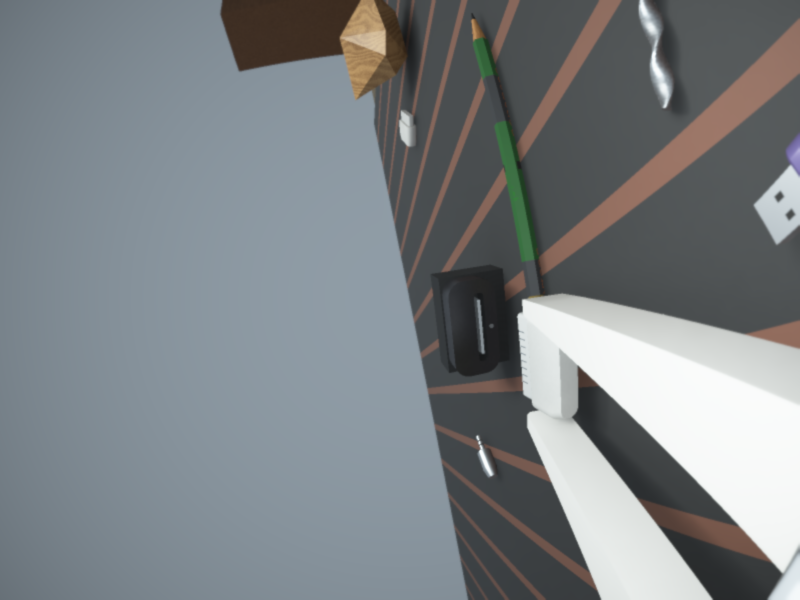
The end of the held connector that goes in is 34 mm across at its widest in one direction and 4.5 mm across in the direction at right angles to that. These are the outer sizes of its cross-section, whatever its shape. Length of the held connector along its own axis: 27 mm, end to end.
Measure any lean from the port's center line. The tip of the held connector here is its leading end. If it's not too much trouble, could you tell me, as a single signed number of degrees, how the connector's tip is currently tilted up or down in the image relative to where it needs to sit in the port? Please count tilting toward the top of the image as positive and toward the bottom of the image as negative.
-4°

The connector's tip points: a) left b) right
a

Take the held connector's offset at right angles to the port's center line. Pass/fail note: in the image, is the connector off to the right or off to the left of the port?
Off to the right

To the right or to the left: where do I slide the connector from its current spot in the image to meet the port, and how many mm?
To the left, 2.8 mm
